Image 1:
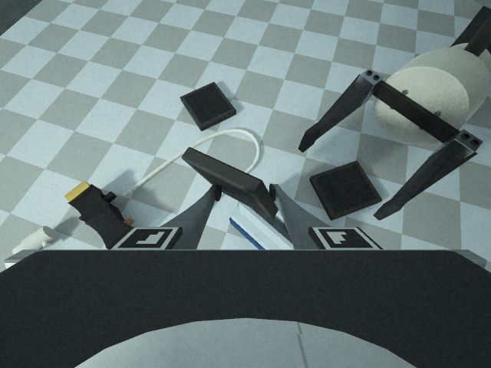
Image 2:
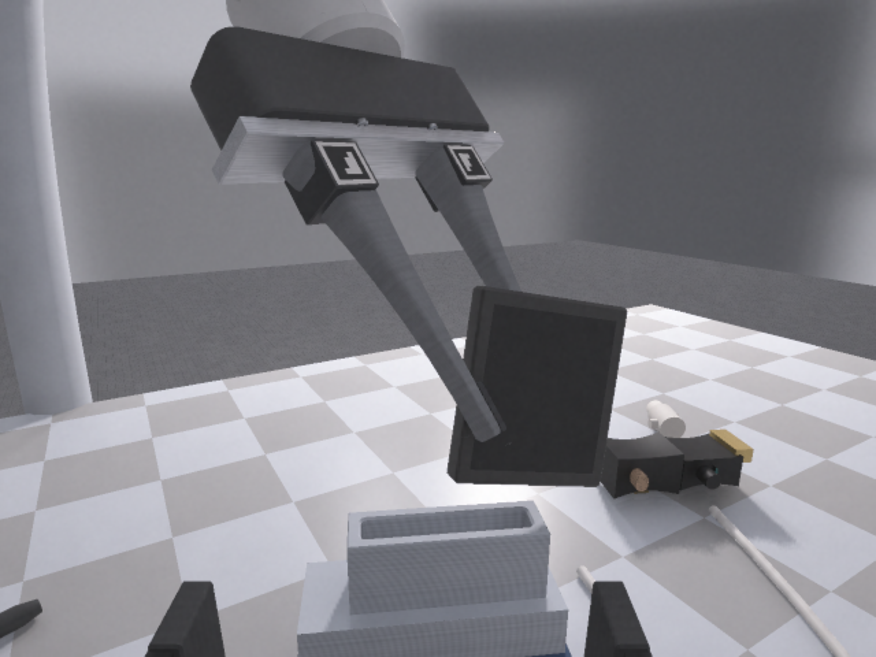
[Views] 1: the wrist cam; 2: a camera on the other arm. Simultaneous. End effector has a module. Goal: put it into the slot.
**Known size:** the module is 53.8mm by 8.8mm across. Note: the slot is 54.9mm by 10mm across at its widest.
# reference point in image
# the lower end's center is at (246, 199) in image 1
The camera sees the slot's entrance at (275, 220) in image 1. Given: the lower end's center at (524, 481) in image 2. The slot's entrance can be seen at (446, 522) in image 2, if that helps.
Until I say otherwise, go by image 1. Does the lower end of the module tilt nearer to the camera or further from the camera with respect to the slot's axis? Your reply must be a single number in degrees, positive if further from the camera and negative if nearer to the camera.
5
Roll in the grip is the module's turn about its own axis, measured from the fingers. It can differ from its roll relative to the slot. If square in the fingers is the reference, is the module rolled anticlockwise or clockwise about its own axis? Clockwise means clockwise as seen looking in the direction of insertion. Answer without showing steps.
clockwise
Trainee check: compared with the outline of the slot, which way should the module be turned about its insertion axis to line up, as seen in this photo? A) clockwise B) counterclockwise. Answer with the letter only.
A
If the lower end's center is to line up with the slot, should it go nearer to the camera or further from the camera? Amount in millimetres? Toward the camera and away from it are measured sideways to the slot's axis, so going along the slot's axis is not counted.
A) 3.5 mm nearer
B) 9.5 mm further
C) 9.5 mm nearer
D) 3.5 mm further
C
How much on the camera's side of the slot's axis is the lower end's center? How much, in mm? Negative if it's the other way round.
-9.5
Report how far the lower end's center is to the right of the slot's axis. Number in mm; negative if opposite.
-25.5
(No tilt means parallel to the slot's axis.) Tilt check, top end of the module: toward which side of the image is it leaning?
Left
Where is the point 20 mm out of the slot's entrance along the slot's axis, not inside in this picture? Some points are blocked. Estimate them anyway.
(278, 213)
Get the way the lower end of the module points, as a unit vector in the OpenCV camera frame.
[0.26, 0.35, 0.90]
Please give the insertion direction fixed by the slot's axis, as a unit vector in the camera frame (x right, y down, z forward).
[0.01, 0.40, 0.92]
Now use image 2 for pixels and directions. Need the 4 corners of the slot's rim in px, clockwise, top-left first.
(360, 518), (525, 507), (533, 525), (360, 538)
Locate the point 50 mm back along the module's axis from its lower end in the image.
(547, 332)
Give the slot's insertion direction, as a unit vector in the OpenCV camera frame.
[0.00, 0.96, 0.27]
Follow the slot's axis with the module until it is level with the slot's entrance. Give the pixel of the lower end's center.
(523, 507)
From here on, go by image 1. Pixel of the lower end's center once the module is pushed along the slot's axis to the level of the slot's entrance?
(246, 203)
